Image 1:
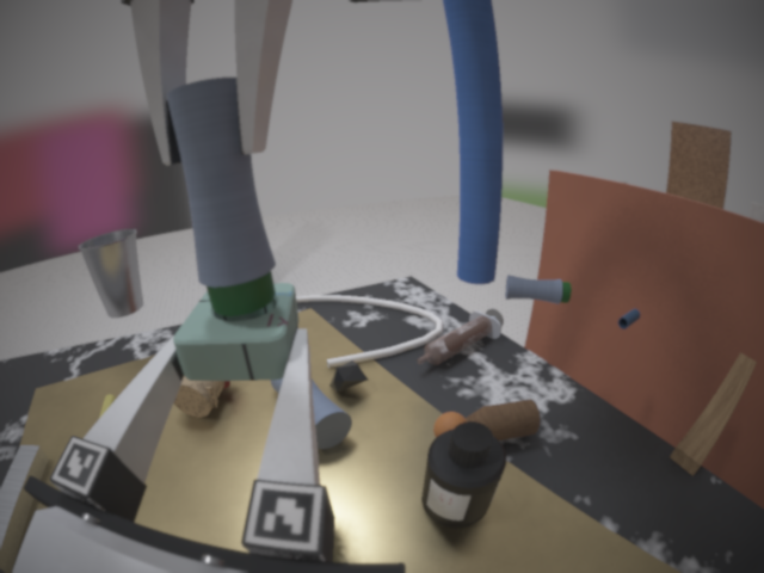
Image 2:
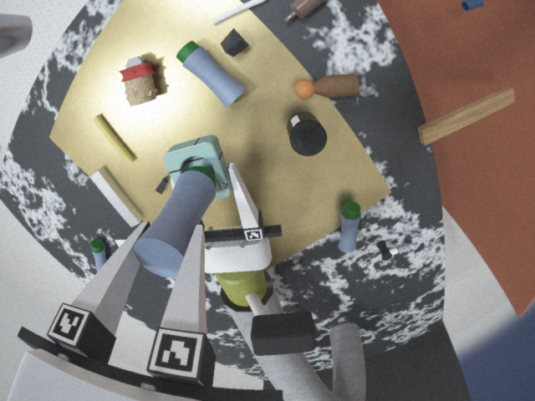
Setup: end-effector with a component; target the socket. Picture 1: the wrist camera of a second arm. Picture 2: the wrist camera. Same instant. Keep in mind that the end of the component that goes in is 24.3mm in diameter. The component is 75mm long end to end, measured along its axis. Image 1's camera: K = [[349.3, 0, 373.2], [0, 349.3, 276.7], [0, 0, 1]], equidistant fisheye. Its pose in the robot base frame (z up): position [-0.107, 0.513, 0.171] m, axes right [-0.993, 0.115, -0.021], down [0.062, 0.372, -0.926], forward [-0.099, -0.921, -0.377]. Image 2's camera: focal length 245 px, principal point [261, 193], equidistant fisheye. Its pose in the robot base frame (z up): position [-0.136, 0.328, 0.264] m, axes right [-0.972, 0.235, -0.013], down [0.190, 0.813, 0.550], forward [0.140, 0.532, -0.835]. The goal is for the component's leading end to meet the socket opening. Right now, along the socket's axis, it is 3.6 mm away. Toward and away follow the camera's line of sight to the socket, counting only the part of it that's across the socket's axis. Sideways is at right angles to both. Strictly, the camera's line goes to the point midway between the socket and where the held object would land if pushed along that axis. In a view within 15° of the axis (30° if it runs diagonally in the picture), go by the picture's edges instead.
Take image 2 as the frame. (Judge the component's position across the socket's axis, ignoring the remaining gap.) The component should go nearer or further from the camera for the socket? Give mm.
Nearer, 2.4 mm.

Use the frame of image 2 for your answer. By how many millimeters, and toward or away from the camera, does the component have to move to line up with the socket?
2.4 mm toward the camera.

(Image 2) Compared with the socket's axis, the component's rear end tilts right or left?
Left

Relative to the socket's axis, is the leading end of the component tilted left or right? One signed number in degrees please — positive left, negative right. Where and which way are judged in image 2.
-3

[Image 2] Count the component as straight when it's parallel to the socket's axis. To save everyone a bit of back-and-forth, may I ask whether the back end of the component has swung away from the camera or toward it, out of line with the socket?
Away

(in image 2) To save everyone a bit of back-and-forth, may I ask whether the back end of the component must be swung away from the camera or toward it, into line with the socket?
Toward

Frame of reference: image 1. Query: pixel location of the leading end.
[243, 301]

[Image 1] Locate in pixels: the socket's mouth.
[244, 304]

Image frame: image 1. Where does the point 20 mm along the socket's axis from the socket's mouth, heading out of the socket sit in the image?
[235, 254]

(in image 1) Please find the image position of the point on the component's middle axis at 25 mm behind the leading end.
[229, 234]

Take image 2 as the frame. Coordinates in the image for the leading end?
[200, 180]

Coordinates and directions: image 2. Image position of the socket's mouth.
[197, 172]

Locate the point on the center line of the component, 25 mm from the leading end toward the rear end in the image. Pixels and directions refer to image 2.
[189, 200]

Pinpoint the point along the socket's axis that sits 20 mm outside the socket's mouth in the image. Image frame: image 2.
[189, 187]

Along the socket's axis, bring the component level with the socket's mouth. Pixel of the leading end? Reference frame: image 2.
[201, 177]

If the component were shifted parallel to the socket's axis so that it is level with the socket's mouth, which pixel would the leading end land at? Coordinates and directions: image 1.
[245, 310]

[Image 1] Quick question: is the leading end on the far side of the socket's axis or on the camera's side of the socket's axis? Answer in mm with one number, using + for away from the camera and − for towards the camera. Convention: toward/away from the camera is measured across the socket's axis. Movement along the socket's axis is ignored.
-5.1
